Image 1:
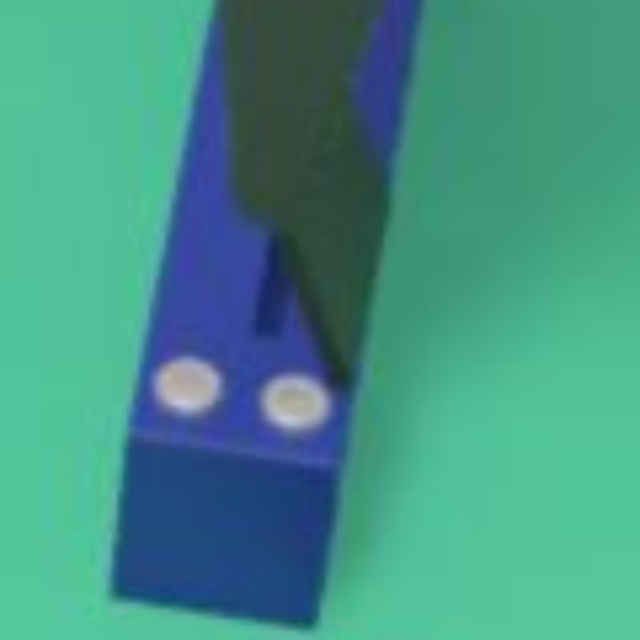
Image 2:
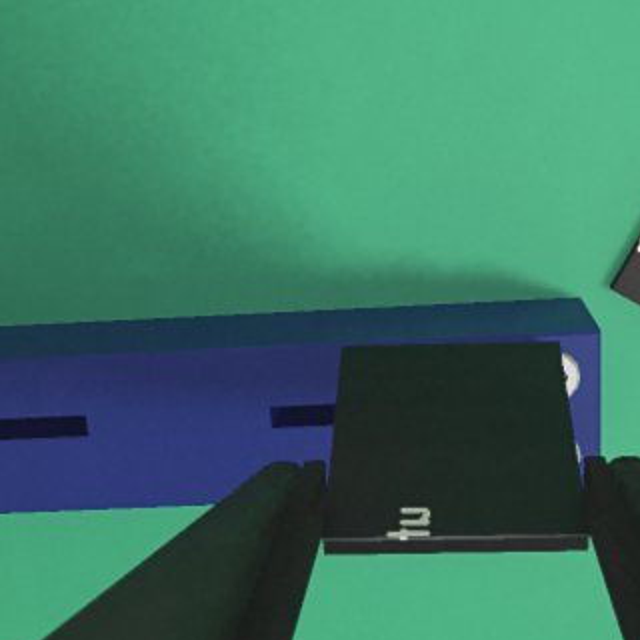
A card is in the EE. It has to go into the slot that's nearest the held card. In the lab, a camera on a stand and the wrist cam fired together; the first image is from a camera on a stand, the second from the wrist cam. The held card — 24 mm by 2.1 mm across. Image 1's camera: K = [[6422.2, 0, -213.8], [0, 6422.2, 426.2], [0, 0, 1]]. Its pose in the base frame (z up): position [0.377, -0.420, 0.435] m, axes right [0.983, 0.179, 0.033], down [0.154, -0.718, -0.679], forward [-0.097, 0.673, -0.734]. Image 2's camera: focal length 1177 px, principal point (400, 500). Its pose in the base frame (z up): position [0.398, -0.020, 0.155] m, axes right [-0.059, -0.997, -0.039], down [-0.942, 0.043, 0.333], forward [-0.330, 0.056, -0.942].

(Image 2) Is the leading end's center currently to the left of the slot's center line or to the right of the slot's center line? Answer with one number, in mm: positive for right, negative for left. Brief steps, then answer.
Leading end at (450, 350), slot at (373, 413)
Gap along the axis ≈ 4.0 mm
Pushed straight in, it lands at (450, 342)
Its miss has a component of 76.2 px right
Scale that way ≈ 8.66 px/mm
Offset = 76.2 / 8.66 = 8.8 mm
Answer: 8.8

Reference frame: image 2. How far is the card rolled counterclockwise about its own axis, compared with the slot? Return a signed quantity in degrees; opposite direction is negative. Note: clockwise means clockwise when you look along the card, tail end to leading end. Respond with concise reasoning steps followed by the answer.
Across its leading end, its midline runs from (342, 352) to (558, 347)
Matched to the slot, that would run from (342, 355) to (559, 345)
So it's rolled about 2° clockwise
Answer: -2

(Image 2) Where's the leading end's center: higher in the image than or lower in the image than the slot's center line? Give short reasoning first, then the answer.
Leading end at (450, 350), slot at (373, 413)
Gap along the axis ≈ 4.0 mm
Pushed straight in, it lands at (450, 342)
Its miss has a component of 71.3 px toward the top of the picture
Scale that way ≈ 8.46 px/mm
Offset = 71.3 / 8.46 = 8.4 mm
Answer: higher

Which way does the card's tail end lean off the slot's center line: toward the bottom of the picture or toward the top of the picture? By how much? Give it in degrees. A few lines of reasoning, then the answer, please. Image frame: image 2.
Leading end at (450, 350)
30 mm back along its center line: (455, 531)
If it were straight, that would be at (450, 423)
The difference has a component of 114.4 px toward the bottom of the picture
At about 10.64 px/mm, that's 114.4 / 10.64 = 10.8 mm
Its tail end leans asin(10.8 / 30) = 21° that way, so its leading end points toward the top of the picture
Answer: 21° down

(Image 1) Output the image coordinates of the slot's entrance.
(284, 239)

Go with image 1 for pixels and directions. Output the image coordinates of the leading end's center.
(362, 294)

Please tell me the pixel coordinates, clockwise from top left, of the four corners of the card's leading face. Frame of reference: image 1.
(371, 201), (393, 199), (354, 390), (331, 392)

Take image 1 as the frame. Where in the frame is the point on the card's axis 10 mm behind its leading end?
(333, 214)

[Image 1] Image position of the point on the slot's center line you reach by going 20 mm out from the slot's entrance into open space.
(304, 80)

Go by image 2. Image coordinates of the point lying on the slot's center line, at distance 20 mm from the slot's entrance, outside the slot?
(361, 465)

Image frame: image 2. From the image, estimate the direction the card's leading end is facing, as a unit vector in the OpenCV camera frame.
[0.02, -0.65, 0.76]

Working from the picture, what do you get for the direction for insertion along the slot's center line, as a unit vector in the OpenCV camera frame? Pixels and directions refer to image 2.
[0.04, -0.33, 0.94]

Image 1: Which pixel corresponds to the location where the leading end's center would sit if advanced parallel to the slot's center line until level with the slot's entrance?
(358, 325)
